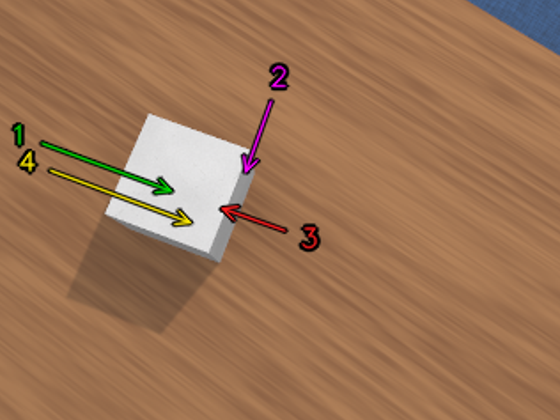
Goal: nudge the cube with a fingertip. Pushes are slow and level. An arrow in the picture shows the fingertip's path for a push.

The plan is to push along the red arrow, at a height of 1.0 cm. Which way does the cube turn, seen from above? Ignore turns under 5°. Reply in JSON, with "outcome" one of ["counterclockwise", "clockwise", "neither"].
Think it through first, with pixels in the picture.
The push goes from [285, 230] to [222, 208].
In the picture, it goes mostly left.
The center of mass is at [186, 191]. Projected to the push's height, it's at [189, 196].
The push's line passes through the center of mass.
Pushing left, through the center of mass, slides it with almost no turn.
Answer: {"outcome": "neither"}
